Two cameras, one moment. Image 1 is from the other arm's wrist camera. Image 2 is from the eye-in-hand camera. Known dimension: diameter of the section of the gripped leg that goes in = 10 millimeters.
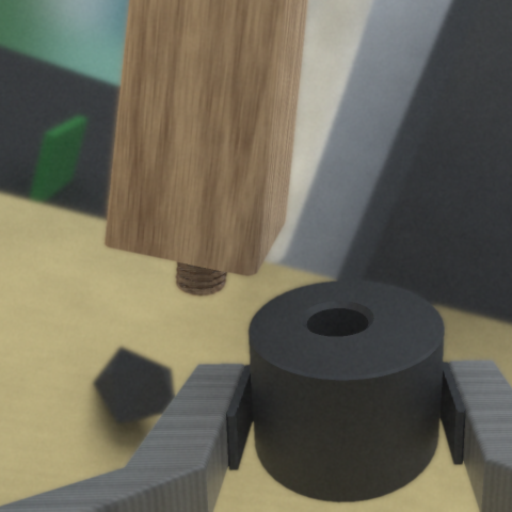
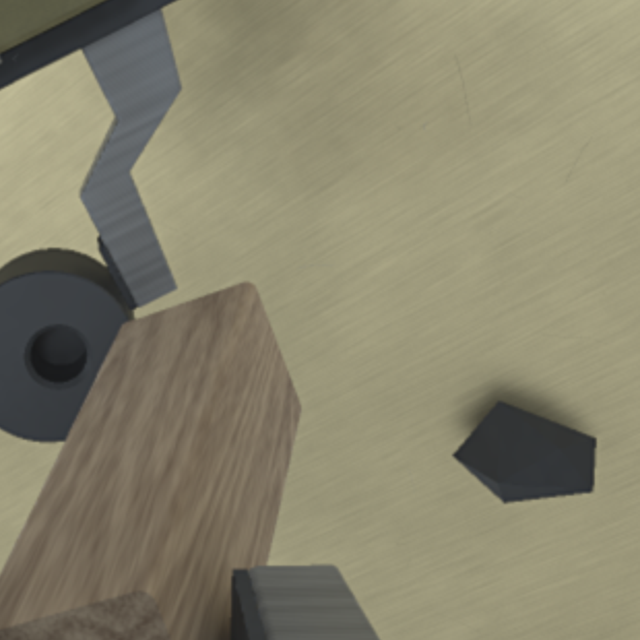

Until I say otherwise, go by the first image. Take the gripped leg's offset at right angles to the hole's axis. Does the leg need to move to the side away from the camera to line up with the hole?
No

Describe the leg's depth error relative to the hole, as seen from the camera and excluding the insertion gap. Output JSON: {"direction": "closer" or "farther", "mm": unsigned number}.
{"direction": "farther", "mm": 17.6}

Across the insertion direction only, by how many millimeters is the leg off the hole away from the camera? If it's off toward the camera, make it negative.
+17.6 mm

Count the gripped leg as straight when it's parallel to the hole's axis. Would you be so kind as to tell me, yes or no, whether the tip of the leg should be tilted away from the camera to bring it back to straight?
No

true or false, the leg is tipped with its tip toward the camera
false

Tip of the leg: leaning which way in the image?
Left

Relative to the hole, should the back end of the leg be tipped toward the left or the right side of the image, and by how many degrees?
Toward the left side, 9 degrees

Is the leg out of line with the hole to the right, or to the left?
left

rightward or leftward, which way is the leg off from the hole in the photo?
leftward
